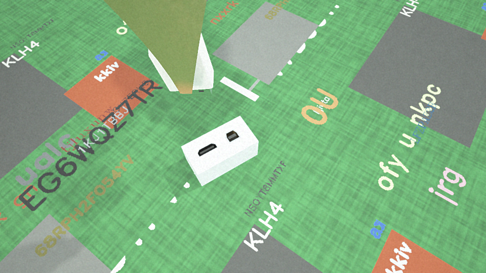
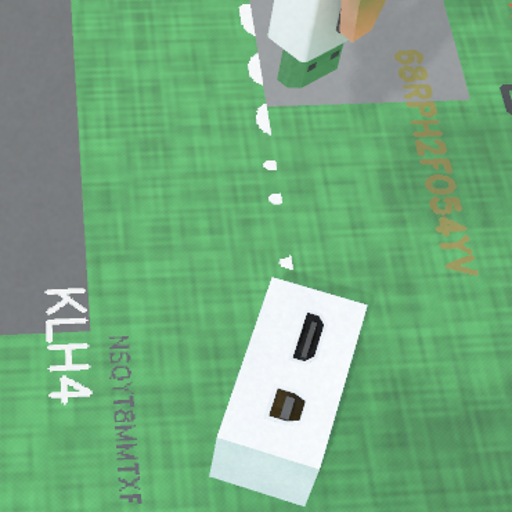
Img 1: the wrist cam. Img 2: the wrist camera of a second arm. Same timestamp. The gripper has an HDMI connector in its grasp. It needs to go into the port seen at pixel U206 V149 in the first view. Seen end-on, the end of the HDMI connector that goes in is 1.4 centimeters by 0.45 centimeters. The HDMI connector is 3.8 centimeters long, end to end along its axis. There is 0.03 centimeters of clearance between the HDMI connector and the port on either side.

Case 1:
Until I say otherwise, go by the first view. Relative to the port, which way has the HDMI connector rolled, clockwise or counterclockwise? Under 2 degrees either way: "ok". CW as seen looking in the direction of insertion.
Clockwise

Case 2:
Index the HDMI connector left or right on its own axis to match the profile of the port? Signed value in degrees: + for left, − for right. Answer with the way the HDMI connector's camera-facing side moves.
-32

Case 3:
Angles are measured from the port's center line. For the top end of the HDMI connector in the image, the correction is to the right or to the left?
right

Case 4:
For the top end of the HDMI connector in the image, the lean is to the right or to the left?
left

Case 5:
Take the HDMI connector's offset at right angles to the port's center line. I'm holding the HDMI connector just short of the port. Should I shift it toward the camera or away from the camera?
I should shift it away from the camera.

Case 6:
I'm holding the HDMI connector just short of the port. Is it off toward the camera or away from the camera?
It's off toward the camera.

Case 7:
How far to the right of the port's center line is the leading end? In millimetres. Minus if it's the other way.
2

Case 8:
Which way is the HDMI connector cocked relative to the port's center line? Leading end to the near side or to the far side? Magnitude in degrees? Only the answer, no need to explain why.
2 degrees to the far side
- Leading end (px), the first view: (197, 92)
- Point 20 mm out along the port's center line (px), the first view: (203, 135)
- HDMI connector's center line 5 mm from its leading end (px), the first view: (194, 86)
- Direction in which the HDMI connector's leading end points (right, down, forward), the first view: [0.11, 0.42, 0.90]
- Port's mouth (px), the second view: (309, 337)
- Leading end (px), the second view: (310, 73)
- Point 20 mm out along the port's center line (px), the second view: (322, 294)
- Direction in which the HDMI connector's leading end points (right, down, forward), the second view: [-0.07, 0.56, 0.82]
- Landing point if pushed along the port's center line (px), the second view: (257, 315)
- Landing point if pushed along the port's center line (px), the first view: (214, 166)
